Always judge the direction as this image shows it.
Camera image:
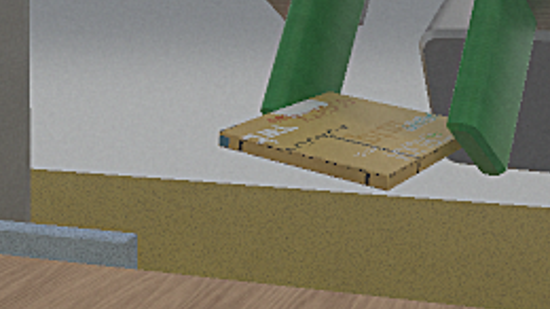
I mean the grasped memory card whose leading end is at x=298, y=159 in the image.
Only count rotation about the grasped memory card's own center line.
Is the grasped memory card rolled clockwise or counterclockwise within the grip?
clockwise

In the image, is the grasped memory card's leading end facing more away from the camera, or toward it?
toward
